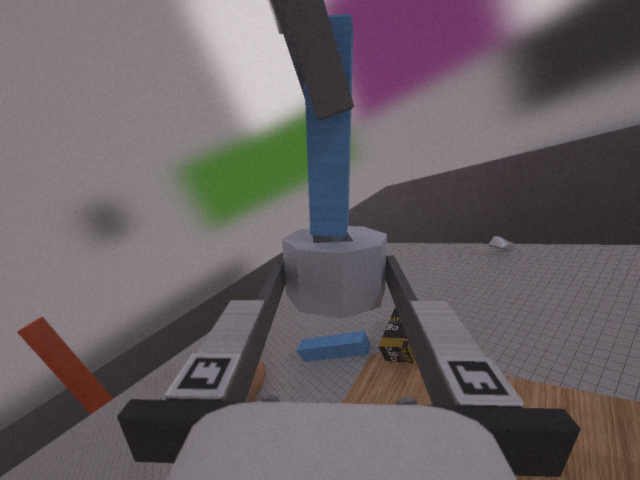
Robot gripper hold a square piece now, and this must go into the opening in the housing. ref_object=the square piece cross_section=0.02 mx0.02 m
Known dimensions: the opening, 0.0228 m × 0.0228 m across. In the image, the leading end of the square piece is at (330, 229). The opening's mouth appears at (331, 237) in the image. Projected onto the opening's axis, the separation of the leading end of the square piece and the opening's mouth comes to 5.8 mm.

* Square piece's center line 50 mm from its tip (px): (329, 138)
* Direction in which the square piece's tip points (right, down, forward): [0.02, 0.91, 0.42]
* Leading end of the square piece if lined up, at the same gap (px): (331, 227)
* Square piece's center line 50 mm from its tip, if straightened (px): (328, 138)
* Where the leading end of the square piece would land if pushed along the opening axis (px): (330, 239)
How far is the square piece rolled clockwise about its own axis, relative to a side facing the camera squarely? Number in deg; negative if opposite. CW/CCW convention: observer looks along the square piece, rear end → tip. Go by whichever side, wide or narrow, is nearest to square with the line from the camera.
7
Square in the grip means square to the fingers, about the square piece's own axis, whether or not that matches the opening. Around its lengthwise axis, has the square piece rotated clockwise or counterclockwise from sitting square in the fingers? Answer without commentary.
Clockwise
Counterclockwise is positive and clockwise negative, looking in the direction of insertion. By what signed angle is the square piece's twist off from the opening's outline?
-12°
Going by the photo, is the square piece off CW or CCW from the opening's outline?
It's off 12° CW.
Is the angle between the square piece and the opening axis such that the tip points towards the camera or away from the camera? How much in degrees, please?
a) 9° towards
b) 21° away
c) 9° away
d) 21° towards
c
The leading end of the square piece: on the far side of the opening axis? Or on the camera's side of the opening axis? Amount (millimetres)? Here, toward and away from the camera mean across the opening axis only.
Unclear from this view: somewhere between 14.0 mm to the camera's side and 3.0 mm to the camera's side. A closer look or another angle would help.
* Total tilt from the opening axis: 9°
